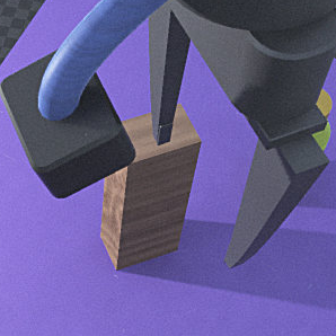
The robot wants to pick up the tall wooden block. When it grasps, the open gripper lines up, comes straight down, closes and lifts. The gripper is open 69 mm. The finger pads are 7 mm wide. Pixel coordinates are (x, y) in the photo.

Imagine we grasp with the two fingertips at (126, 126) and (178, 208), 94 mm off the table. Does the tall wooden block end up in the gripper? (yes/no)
yes
